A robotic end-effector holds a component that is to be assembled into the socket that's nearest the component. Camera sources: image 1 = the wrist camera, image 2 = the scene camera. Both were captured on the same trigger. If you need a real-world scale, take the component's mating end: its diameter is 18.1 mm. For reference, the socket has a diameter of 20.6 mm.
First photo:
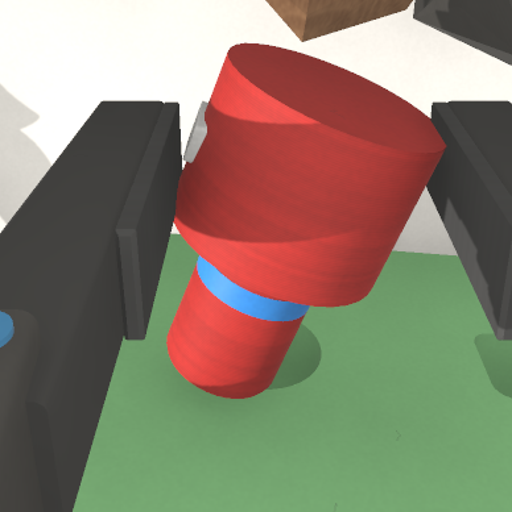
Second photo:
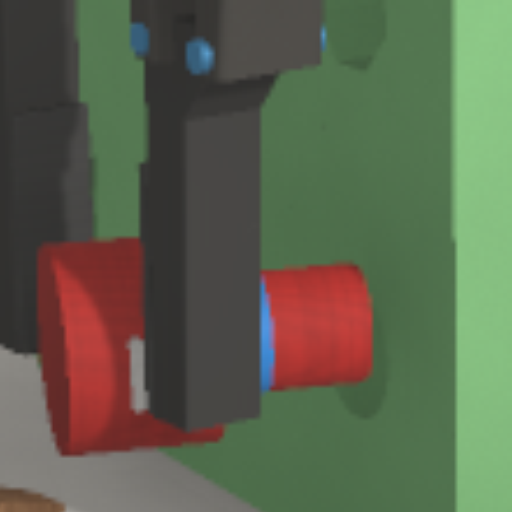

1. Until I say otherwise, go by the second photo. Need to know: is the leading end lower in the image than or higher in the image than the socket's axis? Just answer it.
higher
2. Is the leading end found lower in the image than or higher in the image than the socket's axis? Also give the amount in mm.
higher, 4.3 mm
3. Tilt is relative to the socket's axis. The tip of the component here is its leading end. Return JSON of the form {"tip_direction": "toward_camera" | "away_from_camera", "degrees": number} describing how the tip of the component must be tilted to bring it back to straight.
{"tip_direction": "away_from_camera", "degrees": 16}
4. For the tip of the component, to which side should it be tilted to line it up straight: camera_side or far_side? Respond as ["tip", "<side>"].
["tip", "far_side"]
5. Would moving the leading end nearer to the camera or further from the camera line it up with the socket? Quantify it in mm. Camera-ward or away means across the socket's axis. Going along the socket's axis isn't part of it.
further, 8.4 mm
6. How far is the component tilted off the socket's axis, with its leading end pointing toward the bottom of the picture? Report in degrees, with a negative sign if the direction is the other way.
4
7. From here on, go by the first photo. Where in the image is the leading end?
(219, 358)
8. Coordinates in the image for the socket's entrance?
(260, 346)
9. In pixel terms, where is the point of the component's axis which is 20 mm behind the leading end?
(265, 255)
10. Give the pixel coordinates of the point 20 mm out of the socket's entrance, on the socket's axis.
(271, 243)
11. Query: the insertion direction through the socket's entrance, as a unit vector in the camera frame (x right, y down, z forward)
[-0.09, 0.92, 0.39]
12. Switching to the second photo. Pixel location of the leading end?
(360, 322)
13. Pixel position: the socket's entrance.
(355, 351)
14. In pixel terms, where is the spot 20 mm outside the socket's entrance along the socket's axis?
(238, 372)
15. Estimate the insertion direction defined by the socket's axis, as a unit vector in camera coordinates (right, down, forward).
[0.90, -0.19, 0.39]
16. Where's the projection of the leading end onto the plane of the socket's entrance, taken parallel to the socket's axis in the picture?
(375, 319)
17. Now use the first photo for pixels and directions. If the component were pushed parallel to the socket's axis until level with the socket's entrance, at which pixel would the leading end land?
(218, 370)
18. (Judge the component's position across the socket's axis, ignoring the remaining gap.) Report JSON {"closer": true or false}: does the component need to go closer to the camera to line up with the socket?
{"closer": false}
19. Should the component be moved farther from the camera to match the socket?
Yes
